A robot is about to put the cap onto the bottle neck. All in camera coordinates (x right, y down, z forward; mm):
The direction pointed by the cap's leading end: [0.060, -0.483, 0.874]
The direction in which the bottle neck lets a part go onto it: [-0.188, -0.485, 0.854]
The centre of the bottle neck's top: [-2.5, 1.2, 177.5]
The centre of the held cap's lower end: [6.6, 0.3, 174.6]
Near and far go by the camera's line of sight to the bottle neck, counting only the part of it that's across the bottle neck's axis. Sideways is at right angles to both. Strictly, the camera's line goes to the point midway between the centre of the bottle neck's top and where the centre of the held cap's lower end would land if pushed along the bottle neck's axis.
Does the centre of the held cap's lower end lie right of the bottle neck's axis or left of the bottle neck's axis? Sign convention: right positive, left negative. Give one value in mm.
+9

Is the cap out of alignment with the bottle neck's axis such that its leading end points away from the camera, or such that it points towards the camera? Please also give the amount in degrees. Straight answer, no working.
5° away

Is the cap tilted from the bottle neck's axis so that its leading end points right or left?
right
